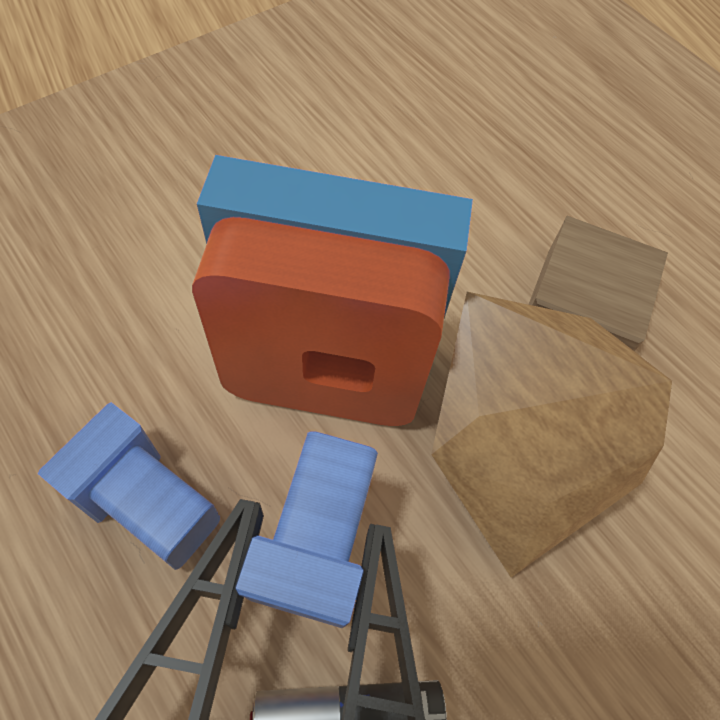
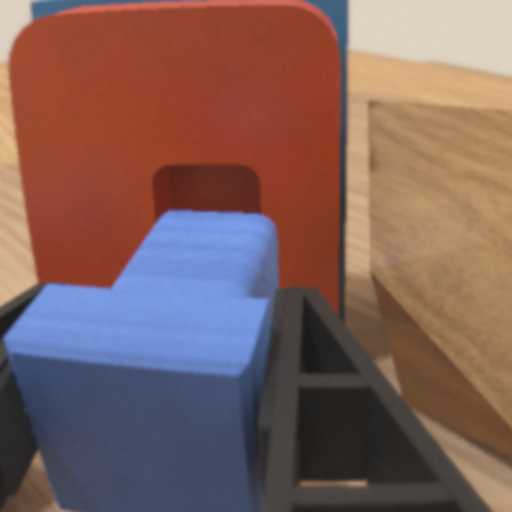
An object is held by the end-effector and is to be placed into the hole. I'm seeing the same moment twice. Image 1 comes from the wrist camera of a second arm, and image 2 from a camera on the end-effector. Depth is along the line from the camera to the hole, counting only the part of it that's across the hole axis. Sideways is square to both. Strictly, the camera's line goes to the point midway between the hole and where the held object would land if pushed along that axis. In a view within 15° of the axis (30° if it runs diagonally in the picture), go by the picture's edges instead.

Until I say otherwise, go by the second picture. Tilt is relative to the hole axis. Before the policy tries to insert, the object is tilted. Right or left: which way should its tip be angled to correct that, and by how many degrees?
Left, 4 degrees
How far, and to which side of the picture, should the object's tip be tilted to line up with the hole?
4° to the left
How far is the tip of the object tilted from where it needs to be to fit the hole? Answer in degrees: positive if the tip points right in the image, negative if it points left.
+4°
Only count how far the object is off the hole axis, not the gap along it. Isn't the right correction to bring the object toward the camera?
No
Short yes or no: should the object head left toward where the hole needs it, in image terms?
Yes
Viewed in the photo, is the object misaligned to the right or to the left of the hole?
Right
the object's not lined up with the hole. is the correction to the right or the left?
to the left
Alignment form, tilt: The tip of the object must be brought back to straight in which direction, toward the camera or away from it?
The tip must be brought back 6° away from the camera.
